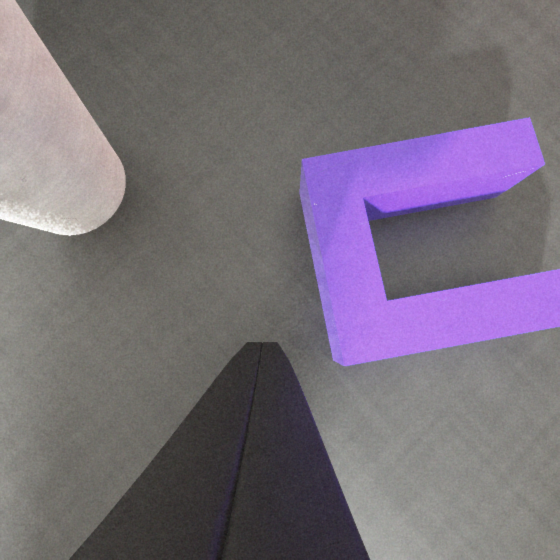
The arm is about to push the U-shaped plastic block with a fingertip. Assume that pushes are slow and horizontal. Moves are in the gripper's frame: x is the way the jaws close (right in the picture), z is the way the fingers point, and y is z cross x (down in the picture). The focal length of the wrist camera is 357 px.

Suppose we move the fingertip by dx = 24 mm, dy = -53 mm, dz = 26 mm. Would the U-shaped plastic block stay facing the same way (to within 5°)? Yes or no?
No

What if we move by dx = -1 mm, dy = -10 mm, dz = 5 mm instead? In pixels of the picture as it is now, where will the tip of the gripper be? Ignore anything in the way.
(259, 317)

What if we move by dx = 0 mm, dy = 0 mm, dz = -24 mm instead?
(257, 384)

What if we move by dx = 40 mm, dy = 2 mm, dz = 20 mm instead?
(359, 331)

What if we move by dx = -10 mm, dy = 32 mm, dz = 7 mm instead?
(243, 408)
